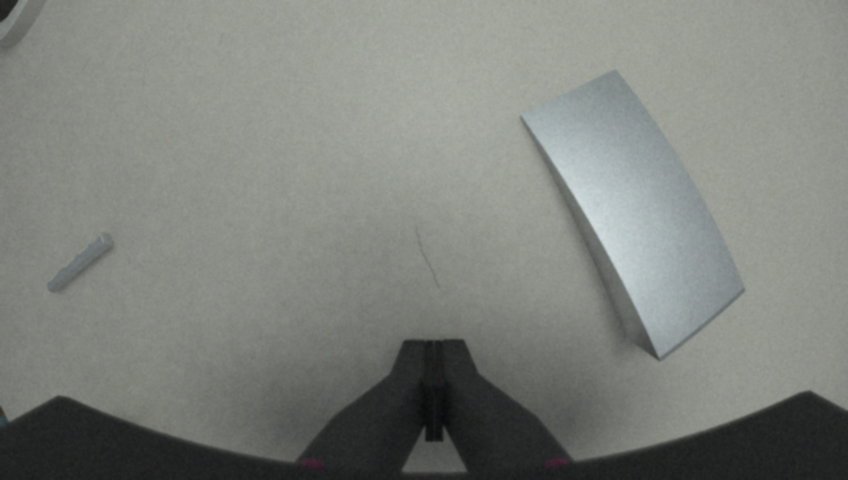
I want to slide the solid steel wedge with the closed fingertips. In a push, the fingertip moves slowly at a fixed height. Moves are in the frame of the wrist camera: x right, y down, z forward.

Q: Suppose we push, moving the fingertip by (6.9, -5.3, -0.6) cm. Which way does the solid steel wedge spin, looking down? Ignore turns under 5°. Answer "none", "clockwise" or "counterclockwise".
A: clockwise

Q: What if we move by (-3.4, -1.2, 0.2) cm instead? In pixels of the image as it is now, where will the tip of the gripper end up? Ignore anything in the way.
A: (340, 328)

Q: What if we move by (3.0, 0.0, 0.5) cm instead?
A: (513, 356)
